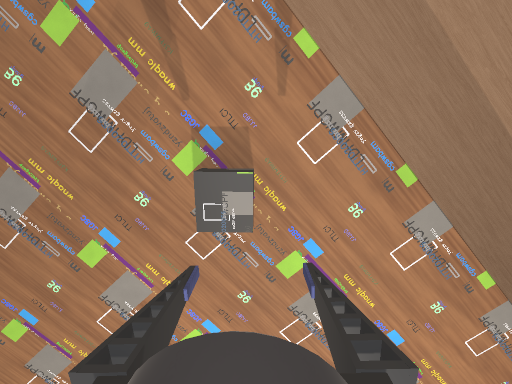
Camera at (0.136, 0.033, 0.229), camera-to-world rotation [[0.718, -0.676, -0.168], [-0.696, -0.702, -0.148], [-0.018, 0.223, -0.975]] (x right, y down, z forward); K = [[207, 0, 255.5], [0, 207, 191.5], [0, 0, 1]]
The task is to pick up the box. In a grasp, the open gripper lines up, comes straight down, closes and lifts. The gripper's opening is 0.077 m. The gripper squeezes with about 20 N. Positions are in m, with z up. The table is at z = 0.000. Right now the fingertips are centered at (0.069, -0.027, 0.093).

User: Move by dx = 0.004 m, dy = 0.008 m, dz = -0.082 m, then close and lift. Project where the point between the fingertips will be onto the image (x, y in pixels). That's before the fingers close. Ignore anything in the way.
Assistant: (251, 219)

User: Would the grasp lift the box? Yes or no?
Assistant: No

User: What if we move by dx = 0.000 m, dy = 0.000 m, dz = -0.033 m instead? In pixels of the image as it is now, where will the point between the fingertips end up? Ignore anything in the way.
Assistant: (252, 247)

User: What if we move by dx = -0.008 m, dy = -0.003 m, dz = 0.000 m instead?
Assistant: (245, 278)

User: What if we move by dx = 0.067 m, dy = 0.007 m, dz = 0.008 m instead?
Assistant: (316, 205)

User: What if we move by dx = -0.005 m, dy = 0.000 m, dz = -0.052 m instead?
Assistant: (249, 241)
